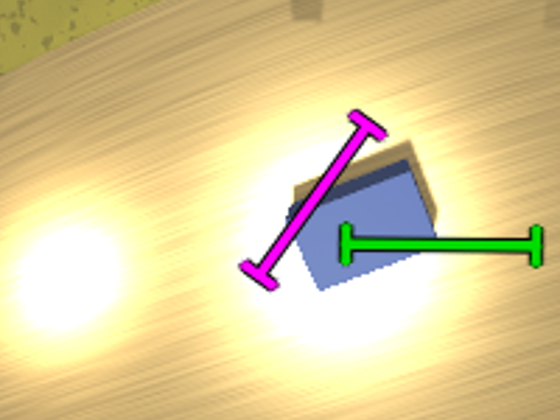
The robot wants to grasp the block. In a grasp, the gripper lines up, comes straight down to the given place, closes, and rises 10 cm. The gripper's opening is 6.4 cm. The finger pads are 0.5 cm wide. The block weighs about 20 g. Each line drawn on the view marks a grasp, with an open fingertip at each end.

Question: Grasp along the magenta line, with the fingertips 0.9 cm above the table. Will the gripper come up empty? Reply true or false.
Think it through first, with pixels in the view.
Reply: Open fingertips: (259, 275) and (367, 125)
Way in: clear.
The fingers overlap it by 1.0 cm from their tips.
They meet a corner or a slope.
That's too steep for friction to hold.
Answer: true
